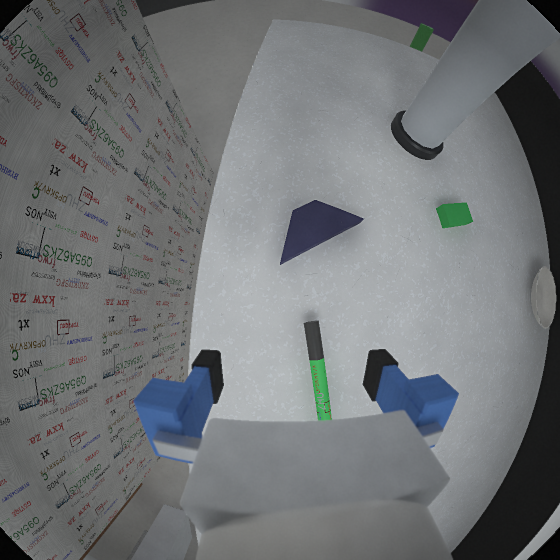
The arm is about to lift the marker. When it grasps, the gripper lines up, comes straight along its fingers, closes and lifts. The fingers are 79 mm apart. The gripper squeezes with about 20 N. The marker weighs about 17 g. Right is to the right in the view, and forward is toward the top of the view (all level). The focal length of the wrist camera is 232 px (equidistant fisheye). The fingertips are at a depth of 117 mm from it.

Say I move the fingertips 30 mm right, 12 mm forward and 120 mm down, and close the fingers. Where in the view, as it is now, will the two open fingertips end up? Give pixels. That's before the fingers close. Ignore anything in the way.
[278, 326] and [351, 326]

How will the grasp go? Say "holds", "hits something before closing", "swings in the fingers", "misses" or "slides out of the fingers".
holds
